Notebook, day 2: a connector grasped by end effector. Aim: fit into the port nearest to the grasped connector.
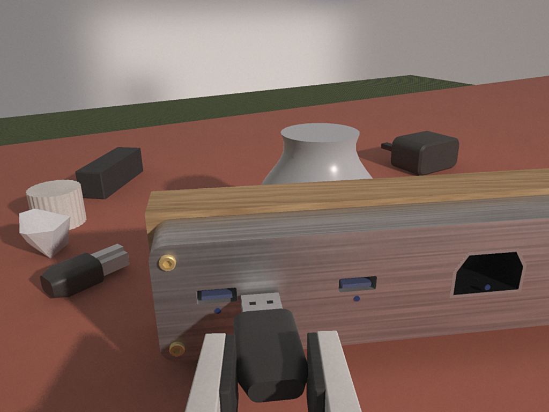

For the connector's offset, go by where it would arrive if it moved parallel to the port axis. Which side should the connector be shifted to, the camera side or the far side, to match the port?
The camera side, 3 mm.

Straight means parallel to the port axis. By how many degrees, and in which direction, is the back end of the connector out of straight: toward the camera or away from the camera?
4°, toward the camera

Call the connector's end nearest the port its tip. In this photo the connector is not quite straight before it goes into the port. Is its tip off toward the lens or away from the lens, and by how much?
Away from the lens, 4°

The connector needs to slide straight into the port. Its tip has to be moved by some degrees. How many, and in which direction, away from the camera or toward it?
4 degrees, toward the camera.

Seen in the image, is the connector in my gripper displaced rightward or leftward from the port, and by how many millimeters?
Rightward, 13 mm

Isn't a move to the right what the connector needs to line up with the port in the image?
No
